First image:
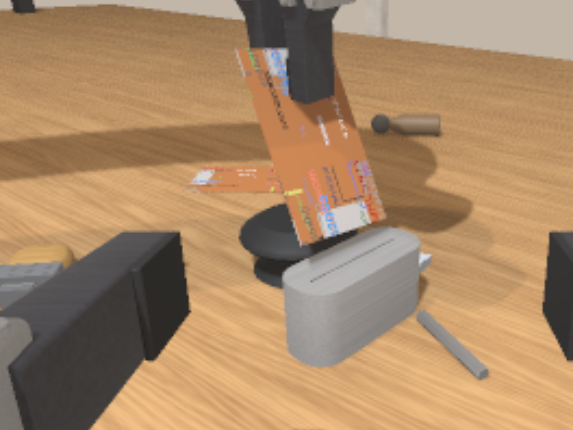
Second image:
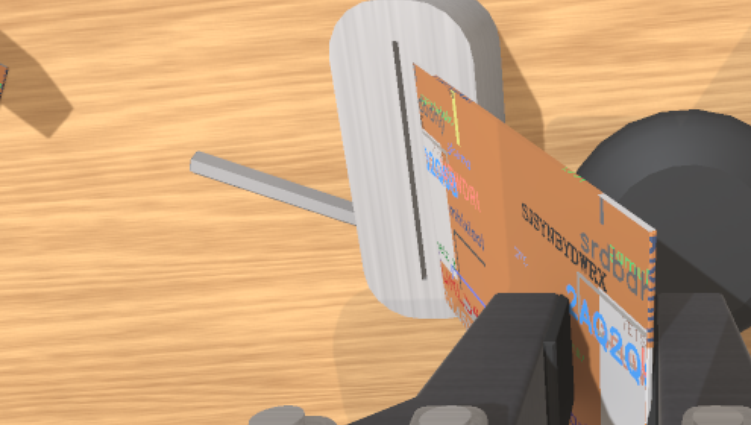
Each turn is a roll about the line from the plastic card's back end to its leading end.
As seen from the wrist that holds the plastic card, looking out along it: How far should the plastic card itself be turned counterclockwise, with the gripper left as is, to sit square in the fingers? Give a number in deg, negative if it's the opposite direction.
2
